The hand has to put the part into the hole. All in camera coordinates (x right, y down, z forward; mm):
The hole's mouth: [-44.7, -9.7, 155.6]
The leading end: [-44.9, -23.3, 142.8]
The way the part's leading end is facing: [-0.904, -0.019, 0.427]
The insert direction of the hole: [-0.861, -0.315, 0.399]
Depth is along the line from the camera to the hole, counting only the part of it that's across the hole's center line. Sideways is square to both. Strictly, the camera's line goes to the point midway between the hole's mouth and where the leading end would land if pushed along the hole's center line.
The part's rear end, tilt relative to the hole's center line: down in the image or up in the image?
up
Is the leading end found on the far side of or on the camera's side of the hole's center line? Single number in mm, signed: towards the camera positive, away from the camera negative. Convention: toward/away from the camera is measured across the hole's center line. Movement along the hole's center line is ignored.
14
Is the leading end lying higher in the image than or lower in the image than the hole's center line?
higher
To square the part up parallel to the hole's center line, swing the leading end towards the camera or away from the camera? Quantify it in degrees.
towards, 3.0°
